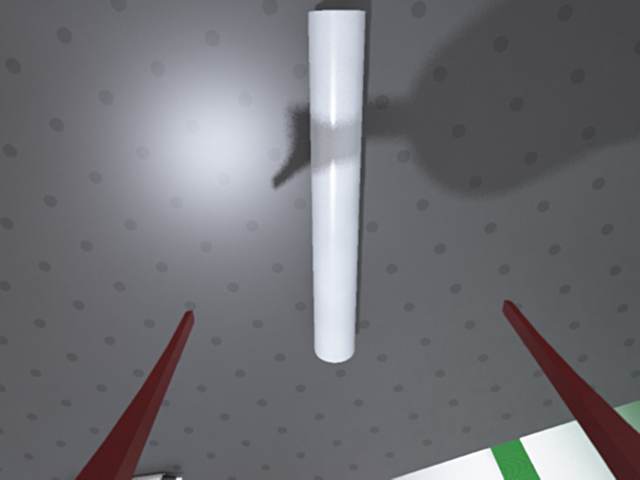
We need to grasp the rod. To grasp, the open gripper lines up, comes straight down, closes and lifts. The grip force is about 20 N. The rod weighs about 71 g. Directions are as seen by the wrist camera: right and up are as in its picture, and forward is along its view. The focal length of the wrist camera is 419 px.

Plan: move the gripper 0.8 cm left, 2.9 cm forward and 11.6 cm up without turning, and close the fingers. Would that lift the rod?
Yes
